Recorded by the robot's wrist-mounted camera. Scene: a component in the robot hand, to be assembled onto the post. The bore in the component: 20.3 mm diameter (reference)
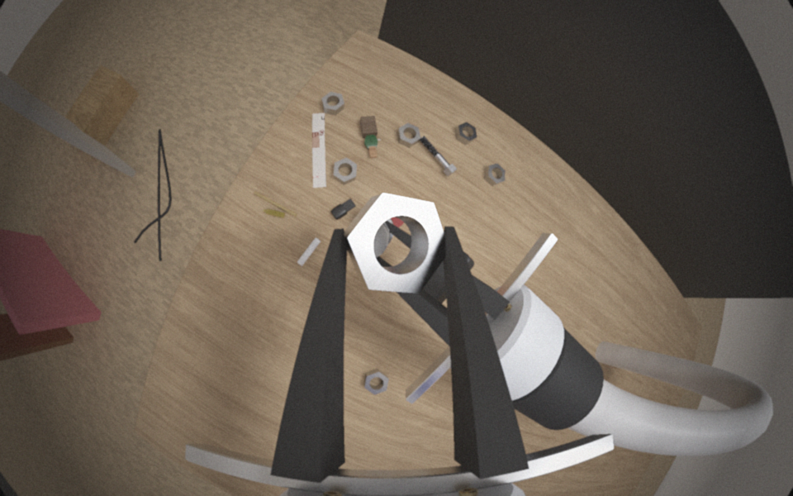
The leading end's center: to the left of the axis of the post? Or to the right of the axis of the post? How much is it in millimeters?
9.5 mm right
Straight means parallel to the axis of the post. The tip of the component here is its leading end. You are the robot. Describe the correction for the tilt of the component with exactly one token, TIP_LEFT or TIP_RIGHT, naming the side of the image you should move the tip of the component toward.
TIP_RIGHT
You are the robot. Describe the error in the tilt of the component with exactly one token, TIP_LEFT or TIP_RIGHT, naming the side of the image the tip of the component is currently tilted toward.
TIP_LEFT
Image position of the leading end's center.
(387,241)
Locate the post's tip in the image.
(367,238)
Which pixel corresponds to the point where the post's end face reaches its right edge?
(387,238)
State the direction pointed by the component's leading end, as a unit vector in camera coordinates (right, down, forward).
[-0.31, -0.09, 0.94]
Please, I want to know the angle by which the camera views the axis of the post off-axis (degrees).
7
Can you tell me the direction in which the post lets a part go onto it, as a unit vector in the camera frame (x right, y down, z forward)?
[-0.01, -0.12, 0.99]
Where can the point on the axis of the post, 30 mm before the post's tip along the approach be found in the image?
(360,246)
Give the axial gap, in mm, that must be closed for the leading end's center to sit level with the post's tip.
Hard to tell when looking along the axis: about 16 to 30 mm. A side view would settle it.
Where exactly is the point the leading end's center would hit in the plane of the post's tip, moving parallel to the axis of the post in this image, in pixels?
(388,237)
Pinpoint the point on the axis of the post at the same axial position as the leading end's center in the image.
(363,242)
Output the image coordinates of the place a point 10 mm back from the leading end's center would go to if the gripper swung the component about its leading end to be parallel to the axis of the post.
(387,244)
